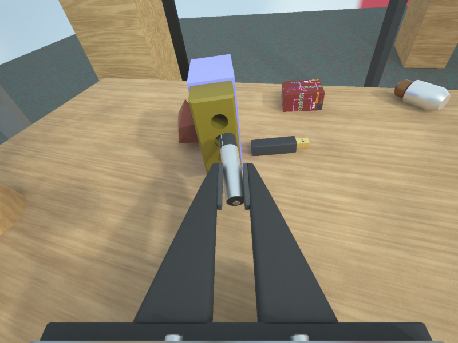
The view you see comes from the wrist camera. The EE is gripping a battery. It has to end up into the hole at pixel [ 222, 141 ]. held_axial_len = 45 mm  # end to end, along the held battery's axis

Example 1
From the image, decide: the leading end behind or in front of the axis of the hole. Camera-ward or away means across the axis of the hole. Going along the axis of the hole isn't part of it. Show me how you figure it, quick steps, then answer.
Leading end at (227, 138), hole at (222, 141)
Gap along the axis ≈ 10.5 mm
Pushed straight in, it lands at (226, 128)
Its miss has a component of 12.2 px toward the viewer
Scale that way ≈ 1.25 px/mm
Offset = 12.2 / 1.25 = 9.8 mm
So: In front
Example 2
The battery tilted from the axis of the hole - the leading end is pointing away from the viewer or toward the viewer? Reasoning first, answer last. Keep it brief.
If it were straight, the battery would be seen about 36° from end-on
It's seen about 46° from end-on
Its rear end leans 46 - 36 = 10° away from the viewer, so its leading end points toward the viewer
So: Toward
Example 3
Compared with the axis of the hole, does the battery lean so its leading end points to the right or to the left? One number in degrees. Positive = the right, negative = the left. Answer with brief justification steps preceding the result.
Leading end at (227, 138)
30 mm back along its center line: (233, 178)
If it were straight, that would be at (230, 172)
The difference has a component of 2.1 px to the right
At about 1.89 px/mm, that's 2.1 / 1.89 = 1.1 mm
Its rear end leans asin(1.1 / 30) = 2° that way, so its leading end points to the left
So: -2
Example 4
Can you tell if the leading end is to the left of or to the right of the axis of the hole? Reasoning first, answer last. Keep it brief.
Leading end at (227, 138), hole at (222, 141)
Gap along the axis ≈ 10.5 mm
Pushed straight in, it lands at (226, 128)
Its miss has a component of 4.8 px to the right
Scale that way ≈ 1.52 px/mm
Offset = 4.8 / 1.52 = 3.2 mm
So: Right
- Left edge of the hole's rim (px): (214, 141)
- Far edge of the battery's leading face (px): (227, 144)
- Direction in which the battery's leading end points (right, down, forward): [-0.10, -0.80, 0.59]
